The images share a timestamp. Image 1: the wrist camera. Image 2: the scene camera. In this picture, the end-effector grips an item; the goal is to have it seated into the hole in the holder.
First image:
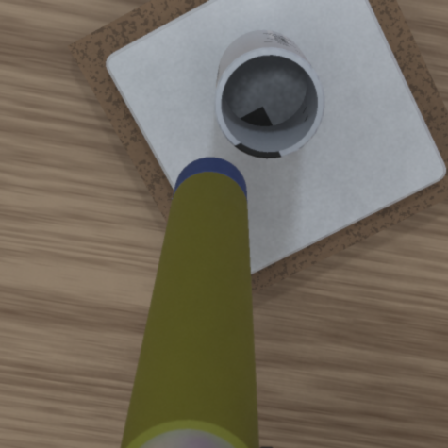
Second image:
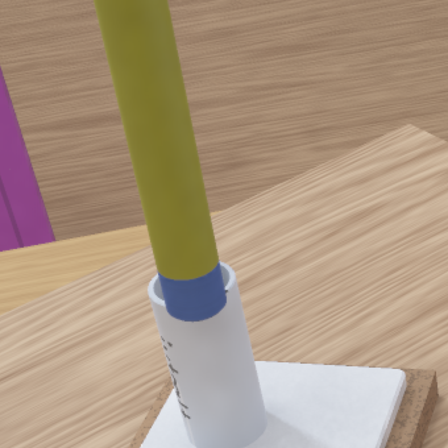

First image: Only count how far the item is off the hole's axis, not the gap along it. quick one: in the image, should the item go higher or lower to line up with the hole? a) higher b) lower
a
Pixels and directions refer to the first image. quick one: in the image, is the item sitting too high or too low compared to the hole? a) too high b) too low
b
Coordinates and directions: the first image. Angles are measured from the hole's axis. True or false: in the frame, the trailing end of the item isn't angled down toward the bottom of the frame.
False
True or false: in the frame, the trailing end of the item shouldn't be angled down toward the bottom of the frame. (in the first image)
True
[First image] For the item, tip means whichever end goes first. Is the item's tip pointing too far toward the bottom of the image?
No
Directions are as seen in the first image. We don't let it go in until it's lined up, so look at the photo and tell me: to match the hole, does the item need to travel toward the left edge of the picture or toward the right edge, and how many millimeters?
Toward the right edge, 12.7 mm
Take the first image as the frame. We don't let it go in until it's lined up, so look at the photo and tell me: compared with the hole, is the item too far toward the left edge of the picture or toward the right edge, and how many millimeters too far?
Toward the left edge, 12.7 mm
